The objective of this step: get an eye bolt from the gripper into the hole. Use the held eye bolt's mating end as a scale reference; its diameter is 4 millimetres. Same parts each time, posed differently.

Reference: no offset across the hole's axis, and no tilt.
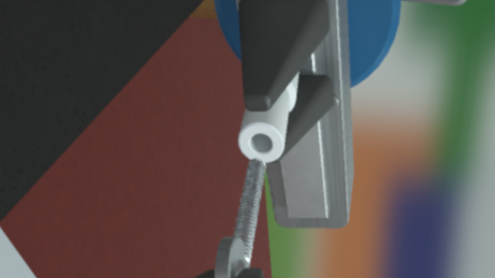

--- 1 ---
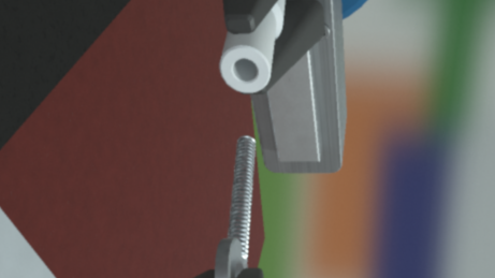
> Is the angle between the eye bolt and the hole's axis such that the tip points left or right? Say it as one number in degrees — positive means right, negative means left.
-2.5
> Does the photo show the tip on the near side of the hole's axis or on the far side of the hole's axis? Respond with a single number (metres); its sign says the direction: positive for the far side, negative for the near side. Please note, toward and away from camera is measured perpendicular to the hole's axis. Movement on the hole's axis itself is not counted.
0.0095
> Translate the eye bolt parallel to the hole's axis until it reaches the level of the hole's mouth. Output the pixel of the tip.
(251, 112)

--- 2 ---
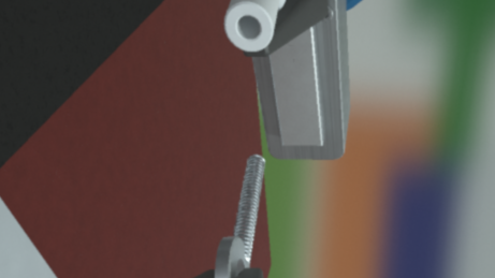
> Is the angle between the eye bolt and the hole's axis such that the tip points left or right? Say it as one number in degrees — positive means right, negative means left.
0.0
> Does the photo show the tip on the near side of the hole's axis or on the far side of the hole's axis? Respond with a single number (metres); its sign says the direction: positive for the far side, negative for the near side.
0.0191
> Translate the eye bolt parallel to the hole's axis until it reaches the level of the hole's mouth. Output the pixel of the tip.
(264, 113)

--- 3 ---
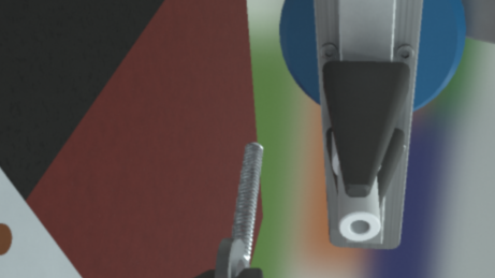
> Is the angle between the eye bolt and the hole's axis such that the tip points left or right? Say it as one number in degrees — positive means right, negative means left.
0.0
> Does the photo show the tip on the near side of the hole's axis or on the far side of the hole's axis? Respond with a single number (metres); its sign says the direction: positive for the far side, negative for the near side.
-0.0239
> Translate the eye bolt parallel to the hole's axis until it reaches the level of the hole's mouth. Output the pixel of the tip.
(254, 147)

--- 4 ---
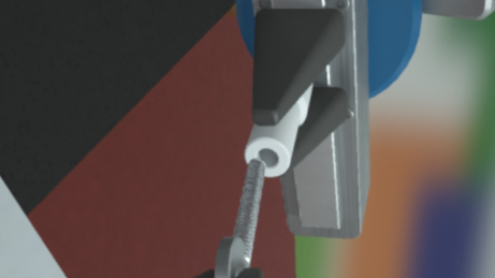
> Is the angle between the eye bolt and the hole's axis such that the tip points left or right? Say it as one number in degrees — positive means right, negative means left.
-3.5
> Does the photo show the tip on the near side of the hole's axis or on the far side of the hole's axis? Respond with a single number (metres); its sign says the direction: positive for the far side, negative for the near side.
-0.0021
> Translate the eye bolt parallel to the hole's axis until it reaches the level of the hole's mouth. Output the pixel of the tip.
(262, 148)

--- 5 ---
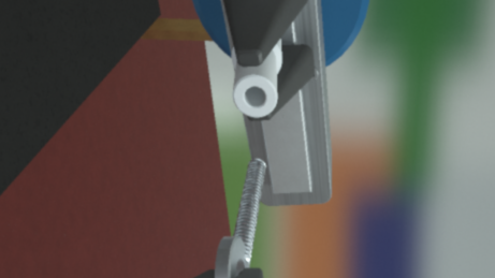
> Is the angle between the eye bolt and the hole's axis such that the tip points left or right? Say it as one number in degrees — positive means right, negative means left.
4.8
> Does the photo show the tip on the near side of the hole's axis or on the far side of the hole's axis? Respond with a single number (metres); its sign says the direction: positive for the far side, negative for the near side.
0.0062
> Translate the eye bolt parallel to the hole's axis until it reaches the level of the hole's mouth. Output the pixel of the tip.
(258, 121)

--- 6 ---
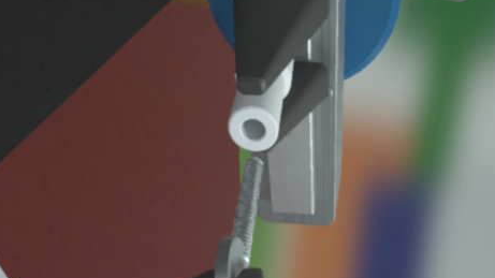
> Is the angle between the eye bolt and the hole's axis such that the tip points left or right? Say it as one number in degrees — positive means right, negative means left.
-0.6
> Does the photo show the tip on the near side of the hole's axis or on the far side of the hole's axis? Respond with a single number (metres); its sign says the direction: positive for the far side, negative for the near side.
0.0065
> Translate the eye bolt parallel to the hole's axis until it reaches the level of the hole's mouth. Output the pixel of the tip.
(255, 157)
